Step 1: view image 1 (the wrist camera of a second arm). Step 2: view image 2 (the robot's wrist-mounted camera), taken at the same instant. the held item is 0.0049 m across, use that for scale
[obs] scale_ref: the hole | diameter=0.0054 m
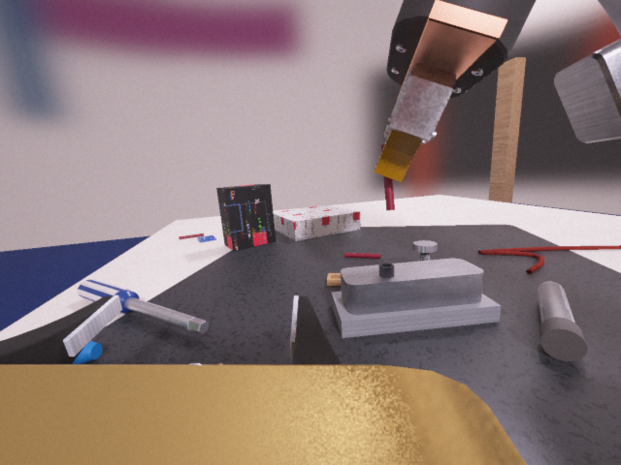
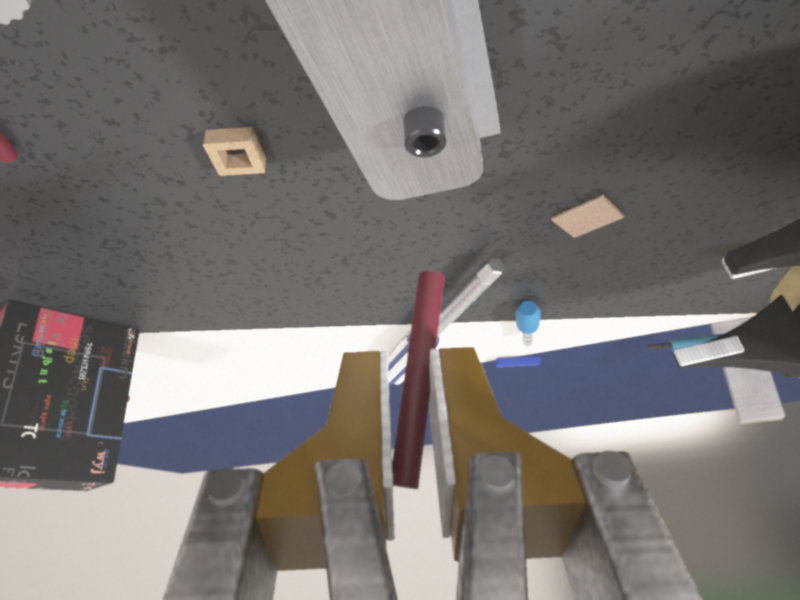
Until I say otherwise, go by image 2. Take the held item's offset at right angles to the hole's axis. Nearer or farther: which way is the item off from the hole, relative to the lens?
Nearer
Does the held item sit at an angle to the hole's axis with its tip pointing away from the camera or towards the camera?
towards
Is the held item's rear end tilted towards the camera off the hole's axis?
no
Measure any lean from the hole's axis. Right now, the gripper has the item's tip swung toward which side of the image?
Right
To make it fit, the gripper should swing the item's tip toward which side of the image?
Left
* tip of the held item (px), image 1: (390, 210)
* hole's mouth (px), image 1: (386, 265)
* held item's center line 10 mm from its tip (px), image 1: (389, 193)
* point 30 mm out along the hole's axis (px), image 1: (386, 216)
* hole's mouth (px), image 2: (425, 144)
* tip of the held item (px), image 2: (431, 276)
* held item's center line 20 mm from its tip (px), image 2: (417, 380)
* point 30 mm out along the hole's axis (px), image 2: (434, 266)
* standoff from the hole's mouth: 33.6 mm
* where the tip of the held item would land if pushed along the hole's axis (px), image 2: (421, 136)
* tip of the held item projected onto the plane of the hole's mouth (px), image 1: (390, 264)
